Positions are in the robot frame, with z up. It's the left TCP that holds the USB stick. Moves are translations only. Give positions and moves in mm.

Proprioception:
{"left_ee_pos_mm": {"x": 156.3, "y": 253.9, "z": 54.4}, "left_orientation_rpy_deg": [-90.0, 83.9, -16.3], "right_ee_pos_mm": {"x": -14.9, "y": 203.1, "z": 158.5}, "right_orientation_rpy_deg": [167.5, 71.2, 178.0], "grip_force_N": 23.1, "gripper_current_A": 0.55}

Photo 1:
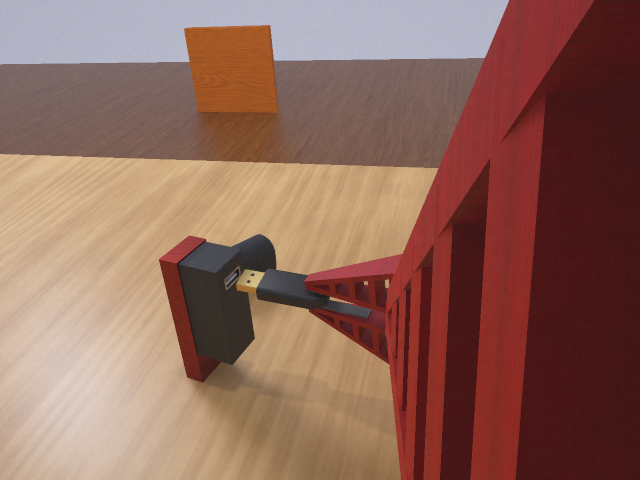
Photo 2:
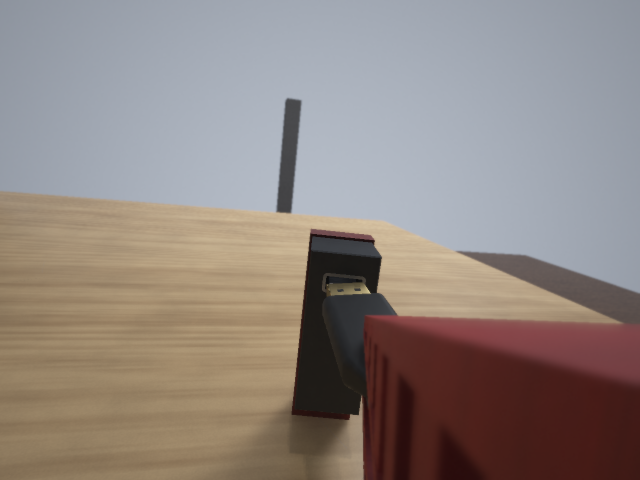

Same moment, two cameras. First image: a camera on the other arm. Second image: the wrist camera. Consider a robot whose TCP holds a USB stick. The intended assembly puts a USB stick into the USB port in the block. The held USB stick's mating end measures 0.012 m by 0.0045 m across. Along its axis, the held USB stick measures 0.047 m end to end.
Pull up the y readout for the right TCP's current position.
203.1

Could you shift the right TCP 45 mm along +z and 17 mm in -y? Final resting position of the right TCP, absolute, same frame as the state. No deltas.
{"x": -14.9, "y": 186.1, "z": 203.5}
